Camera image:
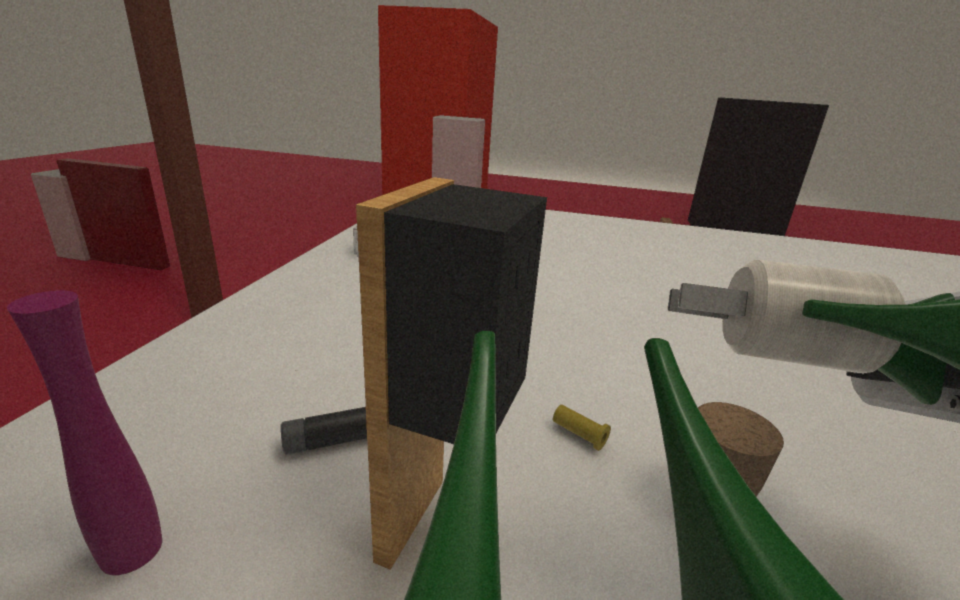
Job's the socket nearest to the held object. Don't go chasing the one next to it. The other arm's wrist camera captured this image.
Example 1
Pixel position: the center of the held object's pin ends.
(673, 297)

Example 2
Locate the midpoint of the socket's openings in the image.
(523, 271)

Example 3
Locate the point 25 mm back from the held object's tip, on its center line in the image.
(775, 311)

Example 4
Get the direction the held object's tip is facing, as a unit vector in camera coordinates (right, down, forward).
[-0.97, -0.14, 0.19]

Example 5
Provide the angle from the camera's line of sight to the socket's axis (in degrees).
77°

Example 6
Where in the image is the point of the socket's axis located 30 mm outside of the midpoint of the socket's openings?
(630, 291)

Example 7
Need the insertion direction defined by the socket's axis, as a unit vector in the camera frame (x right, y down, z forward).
[-0.93, -0.20, 0.29]

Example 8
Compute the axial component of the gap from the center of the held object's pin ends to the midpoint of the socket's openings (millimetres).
41 mm

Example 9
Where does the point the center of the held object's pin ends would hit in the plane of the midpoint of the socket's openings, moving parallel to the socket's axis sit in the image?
(525, 269)

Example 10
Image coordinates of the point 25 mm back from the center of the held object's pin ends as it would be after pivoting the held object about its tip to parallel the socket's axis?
(778, 317)

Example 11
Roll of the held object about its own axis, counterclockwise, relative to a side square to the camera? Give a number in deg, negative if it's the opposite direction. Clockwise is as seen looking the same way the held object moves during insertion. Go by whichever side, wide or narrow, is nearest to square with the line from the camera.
-7

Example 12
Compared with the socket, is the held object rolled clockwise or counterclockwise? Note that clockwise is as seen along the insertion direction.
clockwise

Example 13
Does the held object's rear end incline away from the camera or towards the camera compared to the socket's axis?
away

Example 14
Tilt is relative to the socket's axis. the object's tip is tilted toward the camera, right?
yes

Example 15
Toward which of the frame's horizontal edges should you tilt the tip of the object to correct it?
Toward the top edge

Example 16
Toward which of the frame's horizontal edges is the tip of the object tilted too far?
Toward the bottom edge

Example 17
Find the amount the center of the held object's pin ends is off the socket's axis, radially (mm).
2 mm
